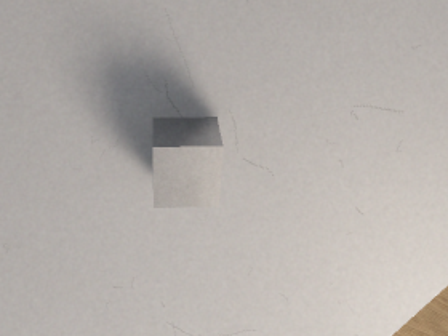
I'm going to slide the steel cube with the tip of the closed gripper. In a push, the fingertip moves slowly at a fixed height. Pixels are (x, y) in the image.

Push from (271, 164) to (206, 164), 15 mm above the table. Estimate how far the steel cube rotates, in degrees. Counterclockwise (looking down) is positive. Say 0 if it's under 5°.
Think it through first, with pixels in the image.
In the image, it goes mostly left.
The center of mass is at (185, 162).
The push's line passes through the center of mass.
Pushing left, through the center of mass, slides it with almost no turn.
Answer: 0
